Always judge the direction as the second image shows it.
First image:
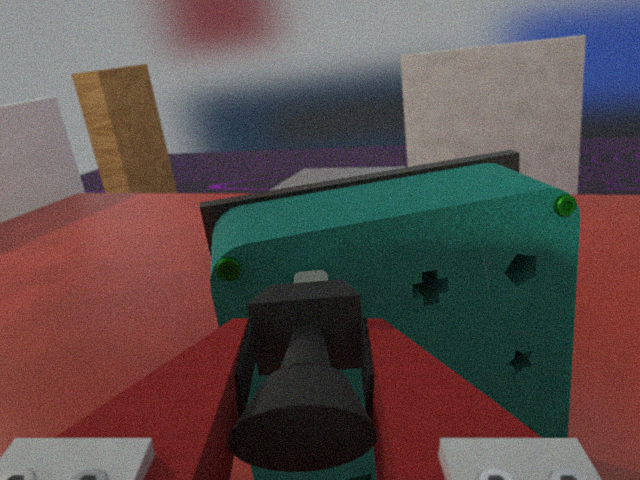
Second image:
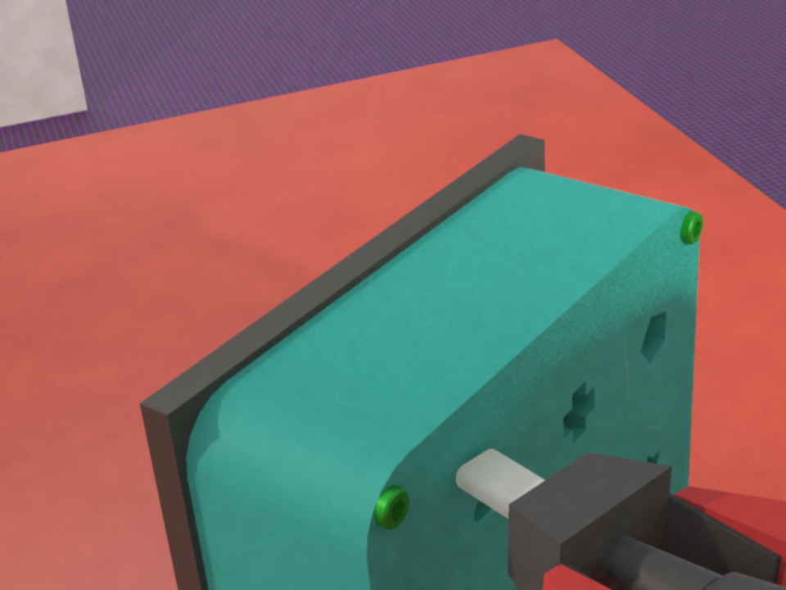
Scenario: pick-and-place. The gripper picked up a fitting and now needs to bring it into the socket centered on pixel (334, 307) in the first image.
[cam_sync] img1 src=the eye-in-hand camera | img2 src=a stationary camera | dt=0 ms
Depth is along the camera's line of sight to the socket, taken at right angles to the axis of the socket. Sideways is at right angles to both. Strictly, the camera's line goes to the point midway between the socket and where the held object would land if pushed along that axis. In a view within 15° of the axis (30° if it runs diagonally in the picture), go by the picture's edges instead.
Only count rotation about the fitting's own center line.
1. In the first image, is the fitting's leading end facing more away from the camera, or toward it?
Away
